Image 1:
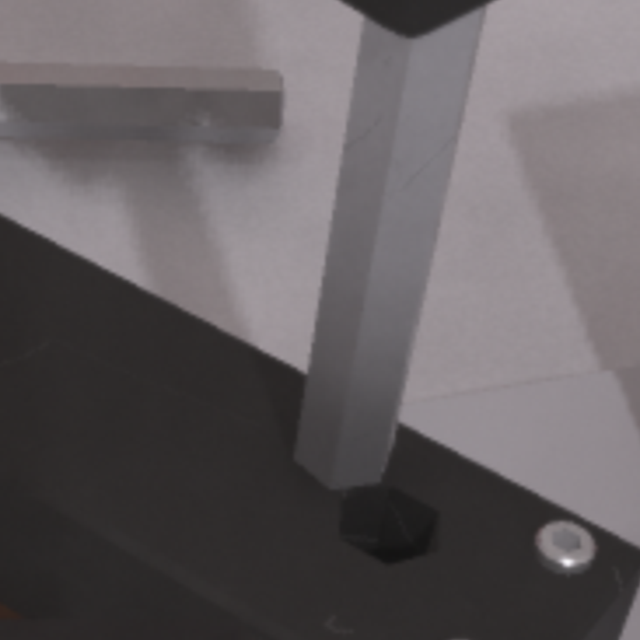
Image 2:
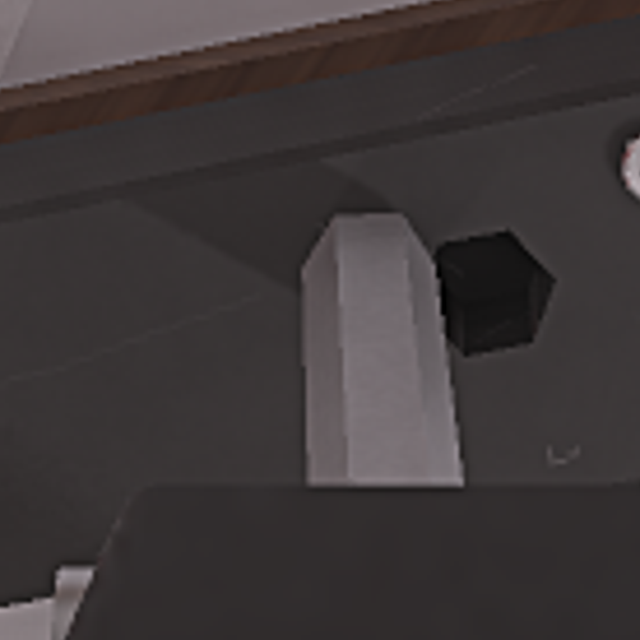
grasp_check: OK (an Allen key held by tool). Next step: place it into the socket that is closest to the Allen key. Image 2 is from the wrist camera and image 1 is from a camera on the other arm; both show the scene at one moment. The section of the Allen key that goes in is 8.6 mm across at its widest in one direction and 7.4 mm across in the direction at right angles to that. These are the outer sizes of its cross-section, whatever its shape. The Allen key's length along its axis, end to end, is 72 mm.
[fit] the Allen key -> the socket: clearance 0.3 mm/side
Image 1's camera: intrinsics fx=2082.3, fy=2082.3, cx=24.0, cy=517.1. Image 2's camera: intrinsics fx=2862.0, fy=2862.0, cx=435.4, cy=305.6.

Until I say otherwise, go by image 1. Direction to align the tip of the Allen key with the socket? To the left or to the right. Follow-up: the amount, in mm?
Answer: 4.9 mm right
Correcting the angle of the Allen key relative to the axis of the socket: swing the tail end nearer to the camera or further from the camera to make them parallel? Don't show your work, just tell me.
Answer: Further
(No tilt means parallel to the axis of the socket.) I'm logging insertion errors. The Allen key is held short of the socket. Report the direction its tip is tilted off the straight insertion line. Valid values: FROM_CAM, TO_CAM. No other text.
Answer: FROM_CAM
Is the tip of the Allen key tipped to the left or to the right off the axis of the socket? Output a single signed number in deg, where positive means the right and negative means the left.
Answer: +1
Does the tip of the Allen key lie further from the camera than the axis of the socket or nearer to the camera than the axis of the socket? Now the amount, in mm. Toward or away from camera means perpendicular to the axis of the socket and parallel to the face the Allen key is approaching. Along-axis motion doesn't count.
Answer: 6.2 mm further
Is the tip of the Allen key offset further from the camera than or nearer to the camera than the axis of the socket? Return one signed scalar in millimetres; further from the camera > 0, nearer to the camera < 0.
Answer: +6.2
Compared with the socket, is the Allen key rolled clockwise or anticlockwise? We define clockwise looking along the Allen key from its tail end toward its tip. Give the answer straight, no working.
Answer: Clockwise
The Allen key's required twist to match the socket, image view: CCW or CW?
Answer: CCW
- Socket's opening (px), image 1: (389, 524)
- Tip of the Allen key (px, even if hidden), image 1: (342, 456)
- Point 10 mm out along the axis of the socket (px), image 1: (410, 436)
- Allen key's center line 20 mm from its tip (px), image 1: (373, 289)
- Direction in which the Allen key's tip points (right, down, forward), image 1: [0.00, 0.61, 0.79]
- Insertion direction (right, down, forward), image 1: [-0.04, 0.69, 0.72]
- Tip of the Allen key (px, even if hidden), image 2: (368, 263)
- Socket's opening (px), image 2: (486, 294)
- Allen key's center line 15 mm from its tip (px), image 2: (376, 369)
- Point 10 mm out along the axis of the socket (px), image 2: (488, 349)
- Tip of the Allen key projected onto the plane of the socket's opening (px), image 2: (368, 260)
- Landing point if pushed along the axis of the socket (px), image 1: (341, 461)
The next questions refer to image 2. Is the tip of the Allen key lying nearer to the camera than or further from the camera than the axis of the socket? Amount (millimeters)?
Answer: 2.2 mm nearer
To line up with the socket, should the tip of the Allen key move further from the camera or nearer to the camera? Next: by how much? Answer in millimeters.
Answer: 2.2 mm further
